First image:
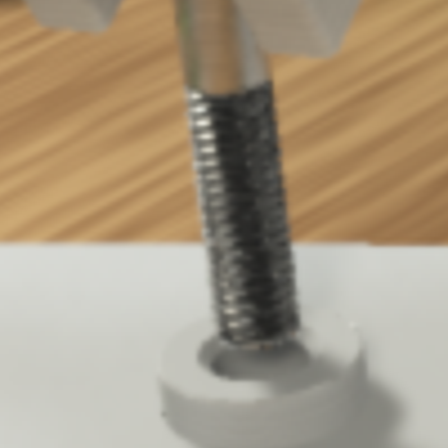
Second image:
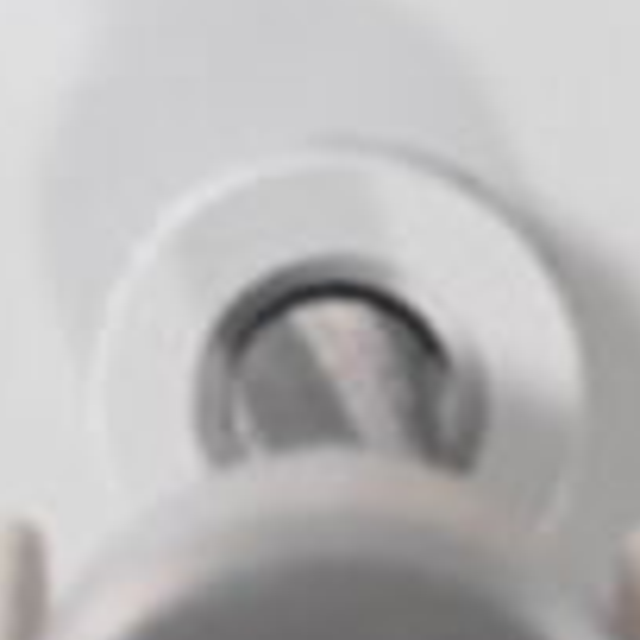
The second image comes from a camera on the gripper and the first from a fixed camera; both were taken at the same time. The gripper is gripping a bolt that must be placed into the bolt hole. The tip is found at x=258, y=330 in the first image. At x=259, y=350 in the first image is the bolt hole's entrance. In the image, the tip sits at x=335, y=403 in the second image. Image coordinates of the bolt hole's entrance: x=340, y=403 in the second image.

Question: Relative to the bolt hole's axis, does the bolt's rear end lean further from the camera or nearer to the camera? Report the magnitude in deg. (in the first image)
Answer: 0.0 deg

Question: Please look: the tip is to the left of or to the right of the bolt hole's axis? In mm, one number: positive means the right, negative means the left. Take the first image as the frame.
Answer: 0
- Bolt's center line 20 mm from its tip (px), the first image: x=238, y=169
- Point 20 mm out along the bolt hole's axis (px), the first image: x=240, y=189
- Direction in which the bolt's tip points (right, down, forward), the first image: [0.11, 0.91, 0.39]
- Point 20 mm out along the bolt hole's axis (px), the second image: x=339, y=503
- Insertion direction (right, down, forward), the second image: [0.00, -0.21, 0.98]
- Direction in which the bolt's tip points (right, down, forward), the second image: [0.00, -0.21, 0.98]
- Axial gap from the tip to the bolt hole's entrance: 2 mm
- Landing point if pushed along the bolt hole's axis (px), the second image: x=335, y=393
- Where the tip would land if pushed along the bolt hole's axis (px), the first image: x=260, y=347
